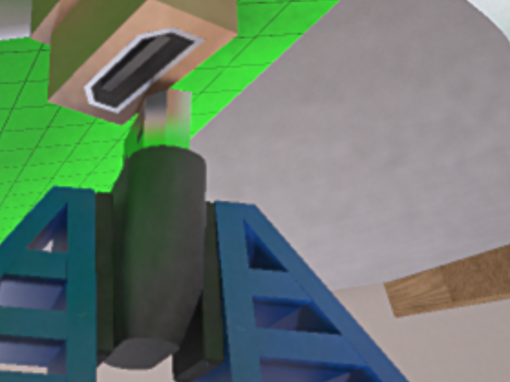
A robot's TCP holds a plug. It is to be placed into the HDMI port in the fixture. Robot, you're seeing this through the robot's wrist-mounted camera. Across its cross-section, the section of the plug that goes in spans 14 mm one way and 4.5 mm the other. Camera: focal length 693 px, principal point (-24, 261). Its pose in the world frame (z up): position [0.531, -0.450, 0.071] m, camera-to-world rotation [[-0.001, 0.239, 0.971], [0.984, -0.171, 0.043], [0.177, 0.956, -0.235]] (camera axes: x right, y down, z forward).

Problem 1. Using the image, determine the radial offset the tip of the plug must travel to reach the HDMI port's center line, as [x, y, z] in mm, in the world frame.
[-7.5, -3.7, -1.9]
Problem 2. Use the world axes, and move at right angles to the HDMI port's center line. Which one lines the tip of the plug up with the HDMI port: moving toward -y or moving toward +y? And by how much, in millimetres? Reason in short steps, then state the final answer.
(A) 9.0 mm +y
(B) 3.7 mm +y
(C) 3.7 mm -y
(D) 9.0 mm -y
Move to the right ≈ -2.2 mm, along [-0.23, 0.95, 0.23]
Move further from the camera ≈ -8.3 mm, along [0.97, 0.19, 0.17]
y: -2.2 × 0.95 + -8.3 × 0.19 = -3.7 mm
Answer: C
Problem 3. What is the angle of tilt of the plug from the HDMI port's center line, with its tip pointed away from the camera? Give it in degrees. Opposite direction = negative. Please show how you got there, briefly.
If it were straight, the plug would be seen about 58° from end-on
It's seen about 56° from end-on
Its back end leans 58 - 56 = 2° nearer to the camera, so its tip points further from the camera
Answer: 2
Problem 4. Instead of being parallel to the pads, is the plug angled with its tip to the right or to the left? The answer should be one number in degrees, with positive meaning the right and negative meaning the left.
4
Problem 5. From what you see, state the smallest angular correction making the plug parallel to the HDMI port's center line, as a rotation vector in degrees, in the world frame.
[-3, 1, 0]
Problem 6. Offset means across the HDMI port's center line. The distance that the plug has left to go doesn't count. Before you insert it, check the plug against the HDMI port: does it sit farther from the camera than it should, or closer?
Farther
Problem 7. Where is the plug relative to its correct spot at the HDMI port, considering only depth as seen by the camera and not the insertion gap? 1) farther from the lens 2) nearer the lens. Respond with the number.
1
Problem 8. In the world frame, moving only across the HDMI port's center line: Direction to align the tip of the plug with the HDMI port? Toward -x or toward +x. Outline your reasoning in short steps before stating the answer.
Move to the right ≈ -2.2 mm, along [-0.23, 0.95, 0.23]
Move further from the camera ≈ -8.3 mm, along [0.97, 0.19, 0.17]
x: -2.2 × -0.23 + -8.3 × 0.97 = -7.5 mm
Answer: -x
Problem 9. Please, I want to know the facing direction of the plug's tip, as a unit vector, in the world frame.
[0.13, 0.31, -0.94]
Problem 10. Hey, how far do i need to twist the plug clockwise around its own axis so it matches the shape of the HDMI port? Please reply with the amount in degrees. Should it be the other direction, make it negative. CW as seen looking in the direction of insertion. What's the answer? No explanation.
20
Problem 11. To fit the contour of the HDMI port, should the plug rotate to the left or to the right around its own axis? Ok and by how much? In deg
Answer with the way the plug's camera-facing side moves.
20° right
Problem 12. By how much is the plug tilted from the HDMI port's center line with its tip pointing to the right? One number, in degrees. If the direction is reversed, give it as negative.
3
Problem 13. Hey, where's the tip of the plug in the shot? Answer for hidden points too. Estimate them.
(153, 121)
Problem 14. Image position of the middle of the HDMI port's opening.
(133, 70)
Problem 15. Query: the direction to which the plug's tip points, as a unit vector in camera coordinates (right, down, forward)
[0.14, -0.92, 0.36]
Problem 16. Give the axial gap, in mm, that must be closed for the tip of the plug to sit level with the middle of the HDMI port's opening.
1.5 mm
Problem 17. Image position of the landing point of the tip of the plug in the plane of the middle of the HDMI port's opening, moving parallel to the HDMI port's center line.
(152, 110)
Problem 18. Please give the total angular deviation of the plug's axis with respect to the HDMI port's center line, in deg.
4
